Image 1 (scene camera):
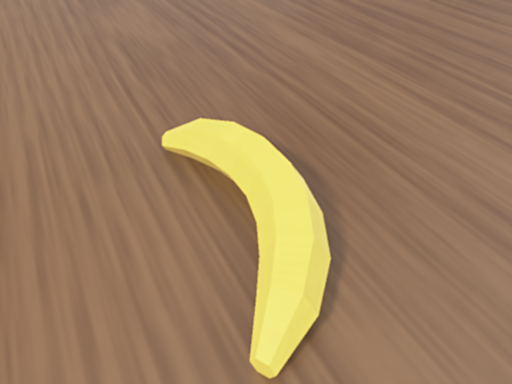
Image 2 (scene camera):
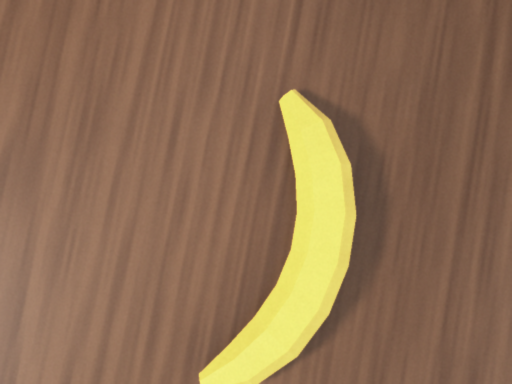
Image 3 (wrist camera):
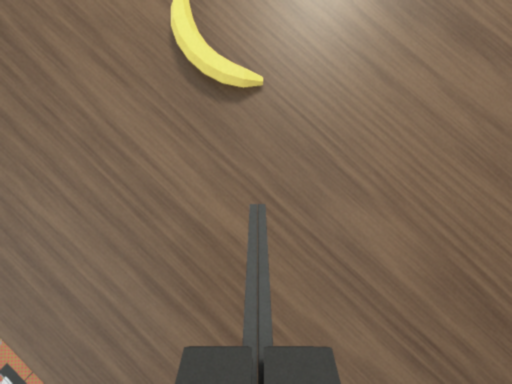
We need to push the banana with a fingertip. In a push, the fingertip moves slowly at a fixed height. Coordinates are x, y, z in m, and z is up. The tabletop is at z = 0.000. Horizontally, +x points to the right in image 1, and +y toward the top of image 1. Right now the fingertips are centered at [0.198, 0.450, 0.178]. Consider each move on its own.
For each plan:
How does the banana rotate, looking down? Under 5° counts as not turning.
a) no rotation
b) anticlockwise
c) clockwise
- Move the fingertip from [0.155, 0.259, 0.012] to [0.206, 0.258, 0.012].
c
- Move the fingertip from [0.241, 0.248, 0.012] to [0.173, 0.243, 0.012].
c
